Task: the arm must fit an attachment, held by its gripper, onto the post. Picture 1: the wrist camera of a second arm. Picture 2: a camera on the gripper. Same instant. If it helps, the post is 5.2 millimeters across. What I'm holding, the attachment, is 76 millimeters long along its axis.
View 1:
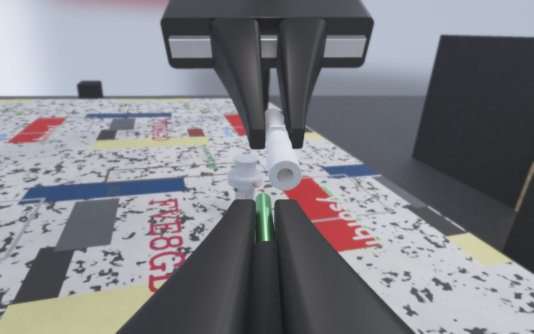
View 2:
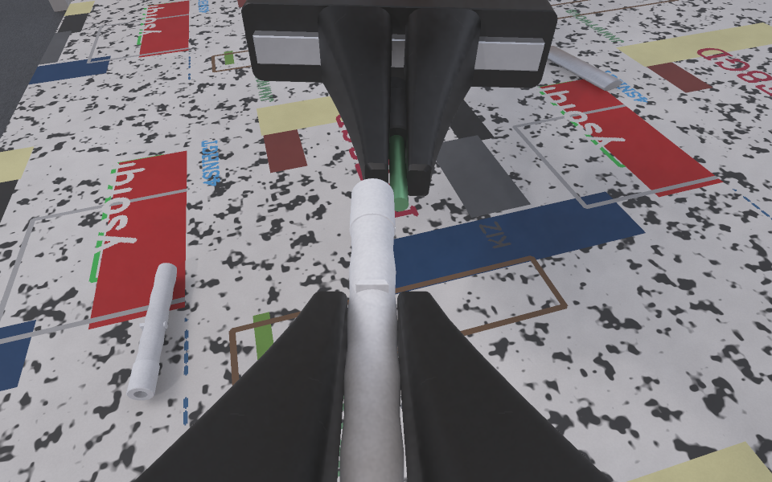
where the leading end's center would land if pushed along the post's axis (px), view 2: (372, 185)
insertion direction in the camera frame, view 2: [-0.01, -0.72, 0.70]
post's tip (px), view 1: (263, 200)
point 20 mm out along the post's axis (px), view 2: (402, 256)
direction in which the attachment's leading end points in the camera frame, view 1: [0.04, 0.41, -0.91]
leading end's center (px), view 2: (372, 195)
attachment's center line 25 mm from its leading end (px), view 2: (372, 262)
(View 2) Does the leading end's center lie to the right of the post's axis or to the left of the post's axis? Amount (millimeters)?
7 mm left
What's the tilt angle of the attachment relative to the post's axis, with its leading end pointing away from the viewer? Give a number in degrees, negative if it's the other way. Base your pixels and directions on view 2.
2
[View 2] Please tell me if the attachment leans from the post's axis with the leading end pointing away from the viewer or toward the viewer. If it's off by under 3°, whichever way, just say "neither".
neither
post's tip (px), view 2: (399, 204)
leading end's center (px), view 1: (285, 175)
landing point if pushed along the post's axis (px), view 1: (286, 180)
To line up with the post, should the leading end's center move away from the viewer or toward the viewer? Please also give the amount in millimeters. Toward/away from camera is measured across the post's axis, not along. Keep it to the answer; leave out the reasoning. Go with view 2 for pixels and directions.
7 mm away
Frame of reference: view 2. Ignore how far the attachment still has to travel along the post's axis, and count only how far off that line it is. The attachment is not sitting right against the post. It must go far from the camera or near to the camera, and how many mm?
Far from the camera, by 7 mm.
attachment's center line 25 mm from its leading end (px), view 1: (279, 149)
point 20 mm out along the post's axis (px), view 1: (261, 176)
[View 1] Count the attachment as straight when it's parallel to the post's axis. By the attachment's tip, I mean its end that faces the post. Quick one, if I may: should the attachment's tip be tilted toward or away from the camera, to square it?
Toward
